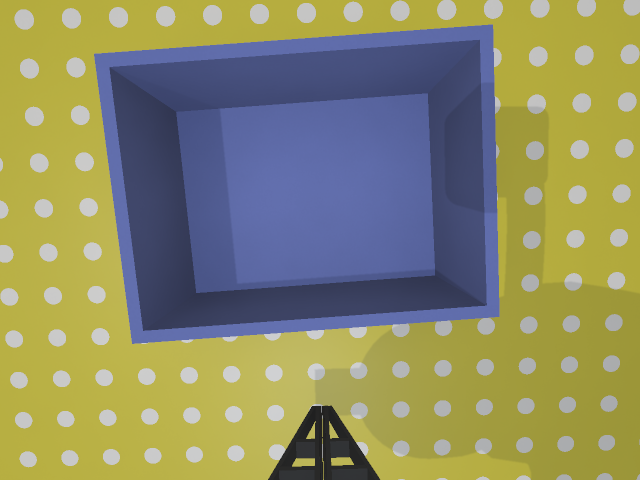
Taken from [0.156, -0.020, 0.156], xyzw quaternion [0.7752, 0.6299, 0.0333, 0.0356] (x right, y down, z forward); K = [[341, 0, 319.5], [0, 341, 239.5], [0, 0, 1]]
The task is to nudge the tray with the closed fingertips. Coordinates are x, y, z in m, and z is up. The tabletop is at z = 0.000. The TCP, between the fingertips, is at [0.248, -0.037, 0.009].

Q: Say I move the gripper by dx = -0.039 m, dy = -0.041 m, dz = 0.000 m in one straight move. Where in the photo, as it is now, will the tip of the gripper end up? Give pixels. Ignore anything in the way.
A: [213, 351]

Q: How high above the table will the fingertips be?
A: 0.009 m

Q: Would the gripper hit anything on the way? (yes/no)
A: no
